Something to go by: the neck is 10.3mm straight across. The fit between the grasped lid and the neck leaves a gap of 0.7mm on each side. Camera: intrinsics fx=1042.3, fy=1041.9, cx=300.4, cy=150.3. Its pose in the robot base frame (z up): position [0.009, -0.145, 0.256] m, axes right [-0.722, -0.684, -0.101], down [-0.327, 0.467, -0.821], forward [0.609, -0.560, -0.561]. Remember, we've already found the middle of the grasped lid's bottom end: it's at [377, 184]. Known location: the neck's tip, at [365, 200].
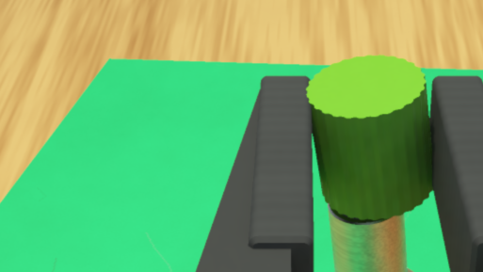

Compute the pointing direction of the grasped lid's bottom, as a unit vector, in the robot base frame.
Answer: [-0.03, -0.03, -1.00]

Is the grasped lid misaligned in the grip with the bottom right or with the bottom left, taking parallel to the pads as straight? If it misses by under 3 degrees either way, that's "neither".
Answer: Right

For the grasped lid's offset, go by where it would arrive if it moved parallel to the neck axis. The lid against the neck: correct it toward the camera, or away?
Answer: toward the camera

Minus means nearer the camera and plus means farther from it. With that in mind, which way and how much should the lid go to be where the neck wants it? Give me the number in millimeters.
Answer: -0.7 mm

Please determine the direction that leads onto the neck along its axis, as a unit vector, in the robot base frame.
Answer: [0.00, 0.00, -1.00]

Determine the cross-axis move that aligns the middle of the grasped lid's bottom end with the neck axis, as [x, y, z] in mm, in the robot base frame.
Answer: [0.9, 1.8, 0.0]

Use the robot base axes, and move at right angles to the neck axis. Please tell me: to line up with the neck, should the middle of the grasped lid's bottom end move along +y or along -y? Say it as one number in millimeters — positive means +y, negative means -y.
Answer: +1.8

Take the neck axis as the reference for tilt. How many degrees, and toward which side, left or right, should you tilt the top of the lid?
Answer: 2 degrees, right

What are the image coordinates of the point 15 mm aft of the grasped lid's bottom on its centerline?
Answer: [366, 90]

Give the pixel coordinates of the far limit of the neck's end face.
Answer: [363, 177]

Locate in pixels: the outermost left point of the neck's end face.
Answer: [327, 203]

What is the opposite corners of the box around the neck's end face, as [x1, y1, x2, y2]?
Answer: [327, 177, 403, 223]

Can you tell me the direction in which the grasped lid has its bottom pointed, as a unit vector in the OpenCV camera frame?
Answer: [0.14, 0.82, 0.56]

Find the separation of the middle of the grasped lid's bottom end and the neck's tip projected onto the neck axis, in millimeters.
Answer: 1.9 mm

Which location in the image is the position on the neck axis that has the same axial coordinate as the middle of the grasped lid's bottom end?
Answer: [364, 189]

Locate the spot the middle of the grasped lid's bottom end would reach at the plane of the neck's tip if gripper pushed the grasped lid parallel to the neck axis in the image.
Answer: [378, 195]
